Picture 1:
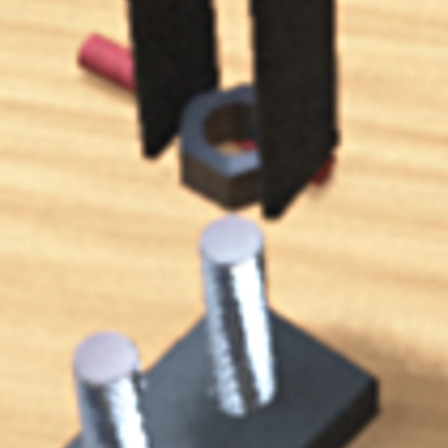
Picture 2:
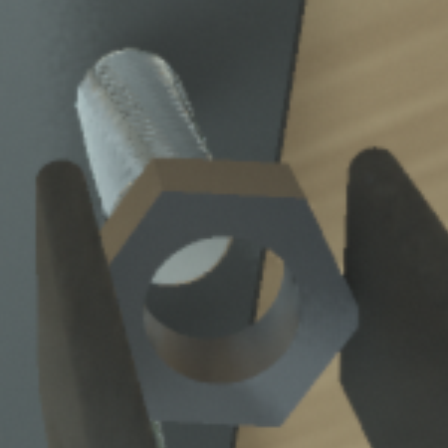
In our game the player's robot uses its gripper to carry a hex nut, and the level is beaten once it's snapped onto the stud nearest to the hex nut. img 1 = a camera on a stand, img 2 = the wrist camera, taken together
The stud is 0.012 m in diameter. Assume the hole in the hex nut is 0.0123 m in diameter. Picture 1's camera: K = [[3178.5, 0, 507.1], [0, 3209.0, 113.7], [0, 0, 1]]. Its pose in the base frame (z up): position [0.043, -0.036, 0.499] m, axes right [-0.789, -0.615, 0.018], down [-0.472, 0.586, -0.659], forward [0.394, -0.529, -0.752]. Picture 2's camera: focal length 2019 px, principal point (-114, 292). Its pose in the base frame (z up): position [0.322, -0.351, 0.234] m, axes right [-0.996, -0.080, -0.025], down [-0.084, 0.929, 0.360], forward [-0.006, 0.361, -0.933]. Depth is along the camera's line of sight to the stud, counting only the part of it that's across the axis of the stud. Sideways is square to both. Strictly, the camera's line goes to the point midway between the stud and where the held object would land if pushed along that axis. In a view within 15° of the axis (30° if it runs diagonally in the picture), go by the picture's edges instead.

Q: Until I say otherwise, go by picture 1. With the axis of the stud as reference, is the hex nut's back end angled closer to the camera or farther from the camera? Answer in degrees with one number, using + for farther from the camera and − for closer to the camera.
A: 2
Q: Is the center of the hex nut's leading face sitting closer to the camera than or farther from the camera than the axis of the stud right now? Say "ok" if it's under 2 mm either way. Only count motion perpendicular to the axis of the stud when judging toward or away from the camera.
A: ok
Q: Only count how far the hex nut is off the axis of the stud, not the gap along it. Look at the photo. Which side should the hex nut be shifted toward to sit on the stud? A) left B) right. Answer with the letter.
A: A
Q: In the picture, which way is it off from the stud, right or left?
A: right
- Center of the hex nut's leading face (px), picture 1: (240, 168)
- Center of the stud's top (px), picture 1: (231, 239)
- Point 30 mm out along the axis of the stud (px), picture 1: (223, 128)
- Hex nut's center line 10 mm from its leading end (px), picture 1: (237, 128)
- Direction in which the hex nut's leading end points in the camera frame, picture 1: [-0.01, 0.69, 0.73]
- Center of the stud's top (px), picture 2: (171, 228)
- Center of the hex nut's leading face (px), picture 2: (209, 269)
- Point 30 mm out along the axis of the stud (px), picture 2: (212, 354)
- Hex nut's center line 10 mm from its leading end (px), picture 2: (221, 310)
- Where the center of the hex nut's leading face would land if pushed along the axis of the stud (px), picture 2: (185, 202)
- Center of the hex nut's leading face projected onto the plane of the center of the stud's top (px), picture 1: (244, 232)
